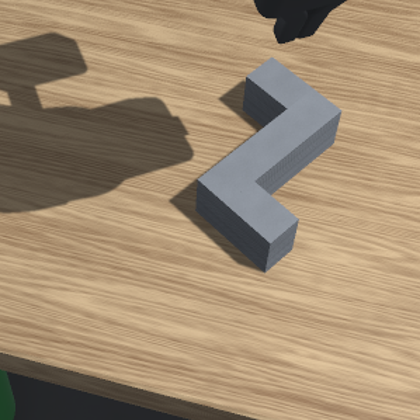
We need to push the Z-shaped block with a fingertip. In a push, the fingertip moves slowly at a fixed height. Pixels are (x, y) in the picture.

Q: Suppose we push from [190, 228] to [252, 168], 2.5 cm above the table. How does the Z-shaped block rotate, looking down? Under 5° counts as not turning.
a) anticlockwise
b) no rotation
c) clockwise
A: b
